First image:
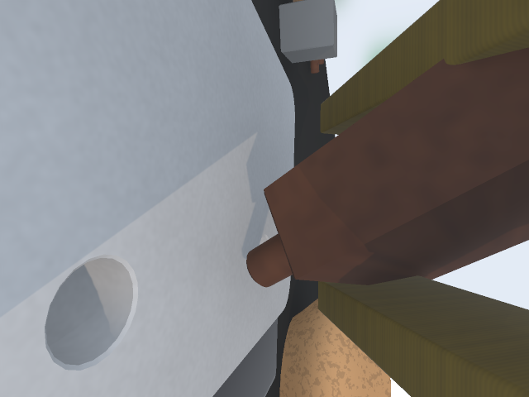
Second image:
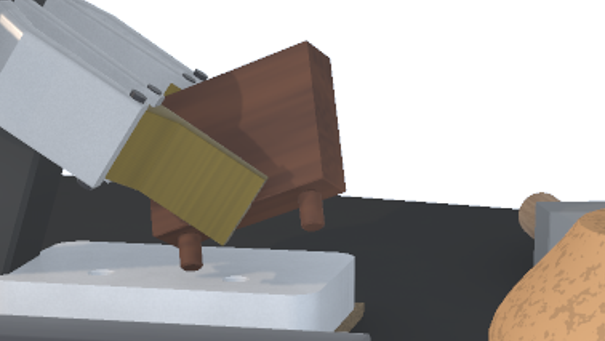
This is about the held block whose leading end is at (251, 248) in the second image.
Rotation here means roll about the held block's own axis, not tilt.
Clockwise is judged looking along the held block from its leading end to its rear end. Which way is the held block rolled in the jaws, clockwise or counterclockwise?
Counterclockwise
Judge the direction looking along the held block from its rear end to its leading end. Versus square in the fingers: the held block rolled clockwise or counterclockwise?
Clockwise
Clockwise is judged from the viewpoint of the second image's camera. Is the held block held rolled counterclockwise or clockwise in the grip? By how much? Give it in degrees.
Counterclockwise, 15.4 degrees
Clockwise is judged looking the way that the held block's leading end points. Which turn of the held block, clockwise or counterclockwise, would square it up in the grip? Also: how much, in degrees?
Counterclockwise, 15.4 degrees
